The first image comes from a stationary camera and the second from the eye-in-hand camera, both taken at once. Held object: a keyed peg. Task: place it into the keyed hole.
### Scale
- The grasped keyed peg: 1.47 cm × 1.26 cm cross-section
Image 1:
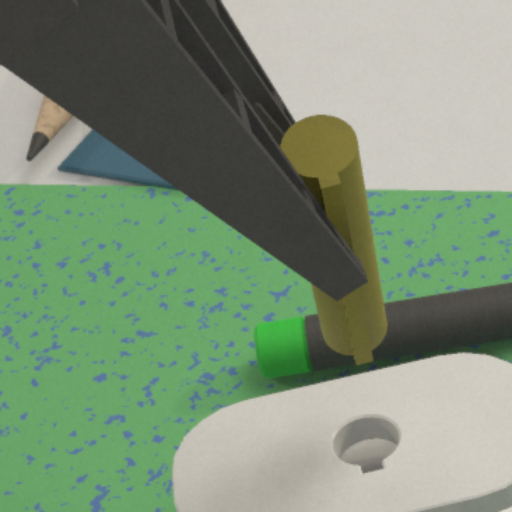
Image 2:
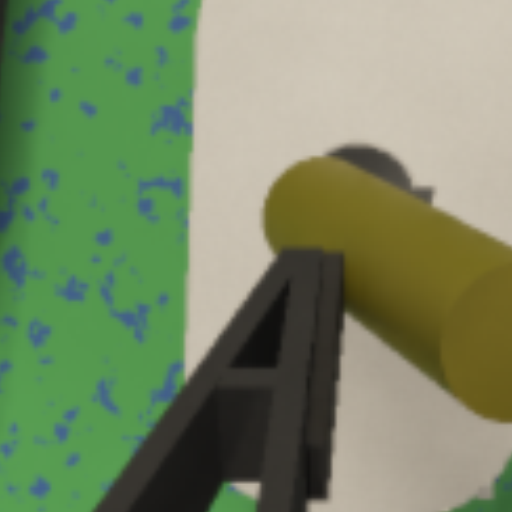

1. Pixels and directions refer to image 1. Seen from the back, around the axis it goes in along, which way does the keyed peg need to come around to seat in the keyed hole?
Clockwise
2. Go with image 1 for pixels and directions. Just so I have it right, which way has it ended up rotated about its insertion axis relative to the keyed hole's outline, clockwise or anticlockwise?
Anticlockwise
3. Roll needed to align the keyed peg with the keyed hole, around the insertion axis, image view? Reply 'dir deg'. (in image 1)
cw 3
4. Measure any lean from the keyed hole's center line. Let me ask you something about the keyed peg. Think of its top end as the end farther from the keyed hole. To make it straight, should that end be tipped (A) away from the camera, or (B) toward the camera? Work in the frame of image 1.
A
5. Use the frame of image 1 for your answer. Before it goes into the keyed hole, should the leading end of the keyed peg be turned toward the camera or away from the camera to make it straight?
toward
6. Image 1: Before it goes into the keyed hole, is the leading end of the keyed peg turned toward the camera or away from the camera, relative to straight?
away
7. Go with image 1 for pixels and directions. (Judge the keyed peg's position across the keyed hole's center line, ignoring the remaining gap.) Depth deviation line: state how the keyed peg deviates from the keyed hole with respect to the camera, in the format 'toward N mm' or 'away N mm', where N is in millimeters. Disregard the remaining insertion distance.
away 3 mm
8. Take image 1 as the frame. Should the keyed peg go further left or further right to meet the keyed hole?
left
